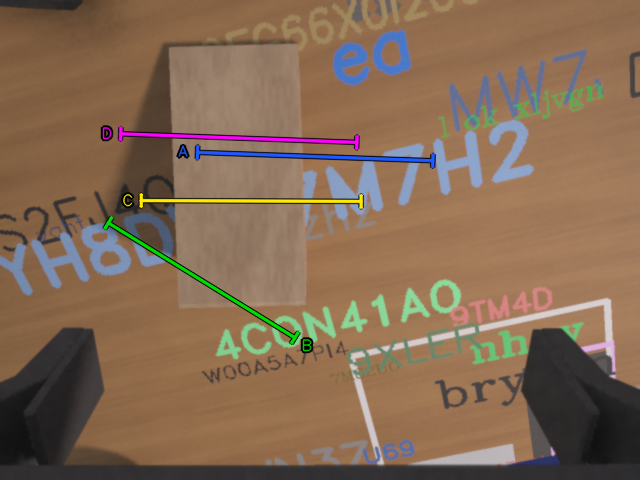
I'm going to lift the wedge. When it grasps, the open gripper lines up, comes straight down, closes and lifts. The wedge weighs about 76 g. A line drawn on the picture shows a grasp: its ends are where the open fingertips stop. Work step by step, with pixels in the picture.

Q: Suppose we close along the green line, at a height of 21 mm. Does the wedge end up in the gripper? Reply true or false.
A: Open fingertips: (108, 222) and (294, 337)
Way in: clear.
The fingers overlap it by 21 mm from their tips.
They meet a corner or a slope.
That's too steep for friction to hold.
Answer: false
